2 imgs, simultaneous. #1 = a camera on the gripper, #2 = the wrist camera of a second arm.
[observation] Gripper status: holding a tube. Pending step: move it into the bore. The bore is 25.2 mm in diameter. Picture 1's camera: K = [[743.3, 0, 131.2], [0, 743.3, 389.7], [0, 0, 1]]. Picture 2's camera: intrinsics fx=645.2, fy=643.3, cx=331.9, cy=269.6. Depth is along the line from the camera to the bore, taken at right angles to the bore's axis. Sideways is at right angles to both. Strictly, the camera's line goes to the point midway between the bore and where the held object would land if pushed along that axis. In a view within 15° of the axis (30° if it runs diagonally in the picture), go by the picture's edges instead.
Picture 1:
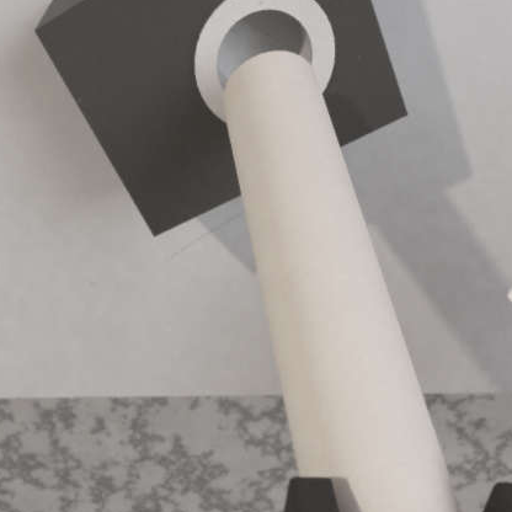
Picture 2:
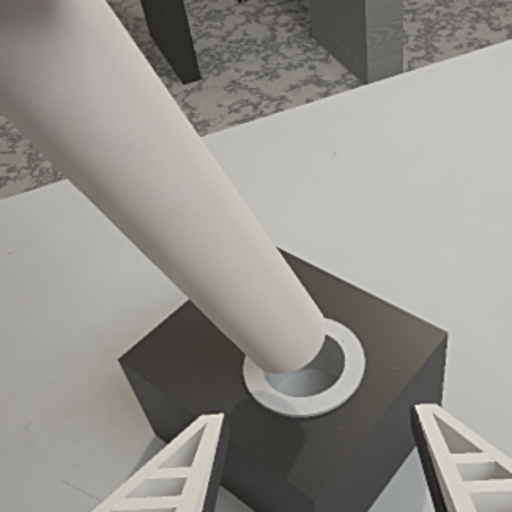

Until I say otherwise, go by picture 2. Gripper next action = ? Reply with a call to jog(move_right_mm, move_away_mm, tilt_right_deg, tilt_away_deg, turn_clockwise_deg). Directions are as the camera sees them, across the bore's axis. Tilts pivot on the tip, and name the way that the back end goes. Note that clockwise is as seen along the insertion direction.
jog(3.7, 1.2, 16, 10, 0)
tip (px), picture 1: (269,94)
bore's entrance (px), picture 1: (264,61)
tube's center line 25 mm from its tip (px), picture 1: (287,159)
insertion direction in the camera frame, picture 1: [0.04, -0.62, 0.78]
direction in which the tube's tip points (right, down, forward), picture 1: [-0.06, -0.83, 0.56]
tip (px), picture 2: (286,335)
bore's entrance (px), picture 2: (303,362)
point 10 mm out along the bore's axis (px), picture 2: (300,341)
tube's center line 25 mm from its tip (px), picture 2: (250,292)
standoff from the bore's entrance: 1.5 cm
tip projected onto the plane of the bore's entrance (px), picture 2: (292,367)
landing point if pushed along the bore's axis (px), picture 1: (263,77)
